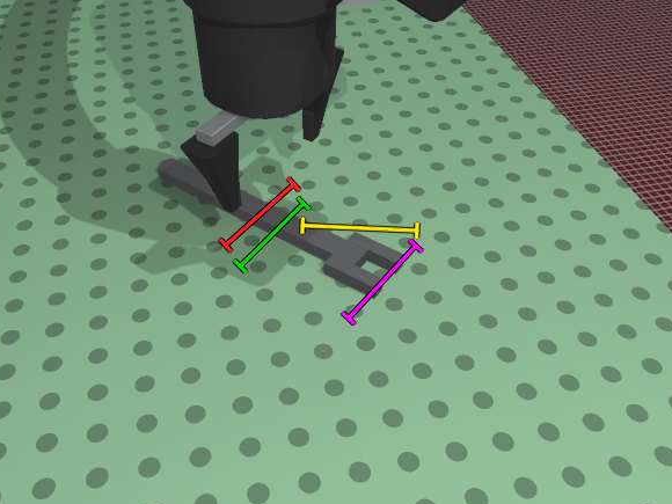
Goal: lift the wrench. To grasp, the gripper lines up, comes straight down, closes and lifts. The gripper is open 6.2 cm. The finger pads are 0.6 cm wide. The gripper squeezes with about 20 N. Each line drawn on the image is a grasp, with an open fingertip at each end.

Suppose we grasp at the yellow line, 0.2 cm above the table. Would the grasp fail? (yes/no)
yes
